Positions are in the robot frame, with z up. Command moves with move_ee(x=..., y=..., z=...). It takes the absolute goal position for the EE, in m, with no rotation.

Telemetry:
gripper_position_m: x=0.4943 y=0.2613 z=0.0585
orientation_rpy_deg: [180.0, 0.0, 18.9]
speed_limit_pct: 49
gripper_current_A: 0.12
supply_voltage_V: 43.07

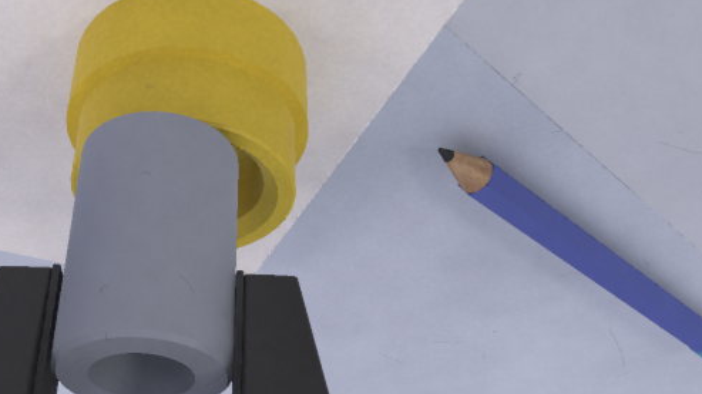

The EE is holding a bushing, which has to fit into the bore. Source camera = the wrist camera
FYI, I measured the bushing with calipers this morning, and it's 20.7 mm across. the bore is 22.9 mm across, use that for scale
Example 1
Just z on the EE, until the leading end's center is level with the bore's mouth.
move_ee(x=0.4943, y=0.2613, z=0.0564)
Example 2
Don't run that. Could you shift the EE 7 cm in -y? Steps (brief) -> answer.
Now at x=0.4943 y=0.2613 z=0.0585
Move by x=0.0000 y=-0.0700 z=0.0000
x: 0.4943 + 0.0000 = 0.4943
y: 0.2613 - 0.0700 = 0.1913
z: 0.0585 + 0.0000 = 0.0585
Answer: move_ee(x=0.4943, y=0.1913, z=0.0585)
